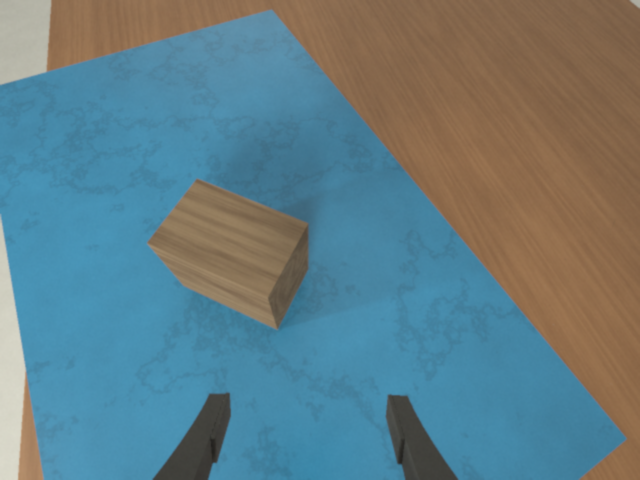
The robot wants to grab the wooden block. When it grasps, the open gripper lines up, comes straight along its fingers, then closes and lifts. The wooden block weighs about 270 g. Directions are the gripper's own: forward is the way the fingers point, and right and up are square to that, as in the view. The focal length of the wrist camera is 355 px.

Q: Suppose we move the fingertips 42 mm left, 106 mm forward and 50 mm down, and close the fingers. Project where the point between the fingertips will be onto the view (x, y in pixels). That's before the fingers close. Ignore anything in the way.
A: [252, 354]

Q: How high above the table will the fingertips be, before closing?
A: 25 mm

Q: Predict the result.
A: The fingers miss it, and close on air.

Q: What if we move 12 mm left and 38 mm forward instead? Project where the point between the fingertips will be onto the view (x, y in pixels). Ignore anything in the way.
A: [287, 349]

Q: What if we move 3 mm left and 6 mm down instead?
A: [300, 416]

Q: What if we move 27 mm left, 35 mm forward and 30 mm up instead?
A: [254, 298]
